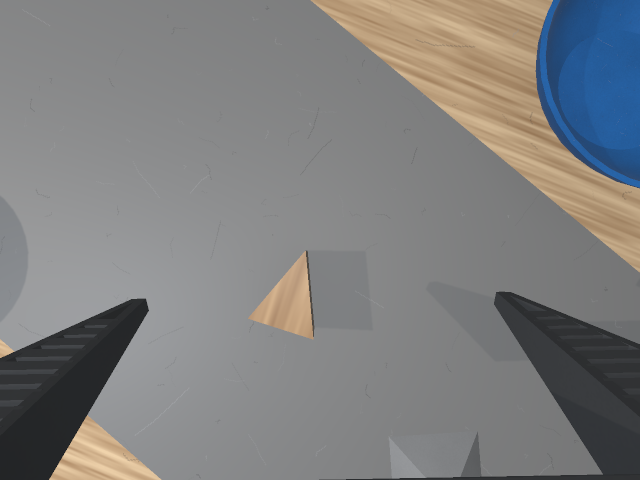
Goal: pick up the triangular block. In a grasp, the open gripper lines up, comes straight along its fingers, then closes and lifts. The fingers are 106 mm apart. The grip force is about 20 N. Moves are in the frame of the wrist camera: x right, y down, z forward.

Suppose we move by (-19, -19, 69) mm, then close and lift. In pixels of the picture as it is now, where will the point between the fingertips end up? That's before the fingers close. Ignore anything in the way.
(281, 240)

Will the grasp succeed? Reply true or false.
false

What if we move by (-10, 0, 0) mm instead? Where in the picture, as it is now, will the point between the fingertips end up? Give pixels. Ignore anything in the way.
(289, 301)

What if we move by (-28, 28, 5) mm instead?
(232, 387)
